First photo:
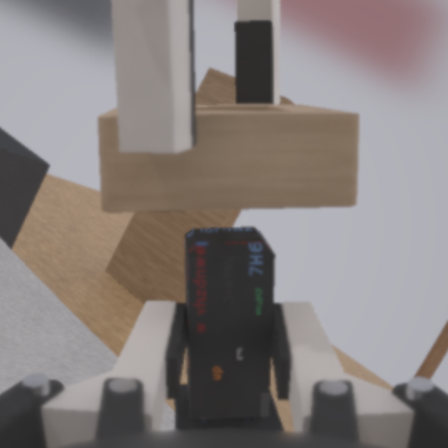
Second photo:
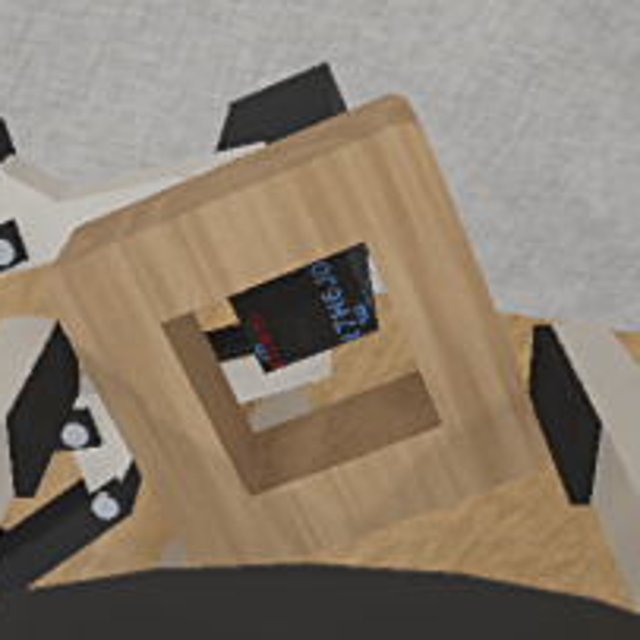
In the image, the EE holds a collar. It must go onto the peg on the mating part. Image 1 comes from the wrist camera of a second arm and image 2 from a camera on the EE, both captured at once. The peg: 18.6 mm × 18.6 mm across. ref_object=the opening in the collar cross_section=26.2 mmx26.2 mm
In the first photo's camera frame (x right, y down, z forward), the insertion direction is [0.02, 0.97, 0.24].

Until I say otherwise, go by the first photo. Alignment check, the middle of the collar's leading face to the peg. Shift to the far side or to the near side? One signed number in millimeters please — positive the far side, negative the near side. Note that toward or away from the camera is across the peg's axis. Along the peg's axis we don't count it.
-1.5
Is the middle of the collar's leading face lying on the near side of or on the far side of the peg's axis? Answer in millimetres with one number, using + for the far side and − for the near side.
1.5
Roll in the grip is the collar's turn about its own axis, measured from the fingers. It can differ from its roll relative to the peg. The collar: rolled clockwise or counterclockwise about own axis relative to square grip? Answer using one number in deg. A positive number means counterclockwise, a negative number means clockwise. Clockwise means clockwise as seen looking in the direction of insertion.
24
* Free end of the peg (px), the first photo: (227, 235)
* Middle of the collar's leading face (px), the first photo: (220, 187)
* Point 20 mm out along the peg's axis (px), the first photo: (226, 146)
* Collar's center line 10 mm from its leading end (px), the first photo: (219, 142)
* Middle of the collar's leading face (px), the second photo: (303, 321)
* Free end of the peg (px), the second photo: (297, 304)
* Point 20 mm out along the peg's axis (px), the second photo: (295, 362)
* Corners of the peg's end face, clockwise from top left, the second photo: (230, 280), (323, 242), (362, 328), (271, 364)
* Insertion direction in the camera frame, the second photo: [0.07, -0.26, 0.96]
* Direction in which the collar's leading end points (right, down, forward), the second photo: [0.06, -0.26, 0.96]
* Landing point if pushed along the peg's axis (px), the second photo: (303, 292)
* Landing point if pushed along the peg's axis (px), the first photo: (220, 233)
